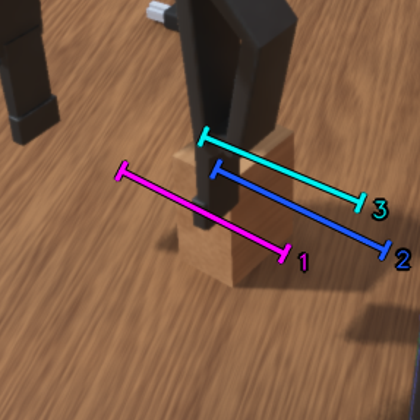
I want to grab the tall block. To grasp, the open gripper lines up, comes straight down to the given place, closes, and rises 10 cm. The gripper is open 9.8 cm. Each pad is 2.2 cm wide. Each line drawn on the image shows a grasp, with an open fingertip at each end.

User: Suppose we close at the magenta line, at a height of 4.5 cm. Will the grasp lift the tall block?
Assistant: Yes
